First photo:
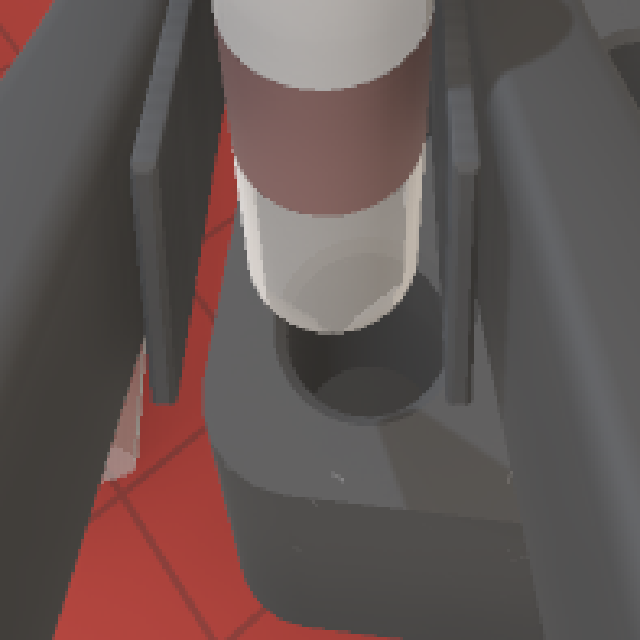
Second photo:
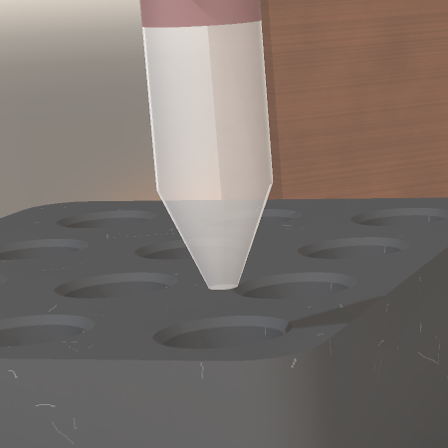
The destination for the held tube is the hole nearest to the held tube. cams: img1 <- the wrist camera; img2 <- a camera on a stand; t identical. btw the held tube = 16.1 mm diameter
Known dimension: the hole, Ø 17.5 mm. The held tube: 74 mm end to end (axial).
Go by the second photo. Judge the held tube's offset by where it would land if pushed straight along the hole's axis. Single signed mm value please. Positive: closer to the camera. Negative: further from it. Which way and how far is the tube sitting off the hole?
4
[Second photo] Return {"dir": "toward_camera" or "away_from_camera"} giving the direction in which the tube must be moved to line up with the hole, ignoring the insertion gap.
{"dir": "away_from_camera"}
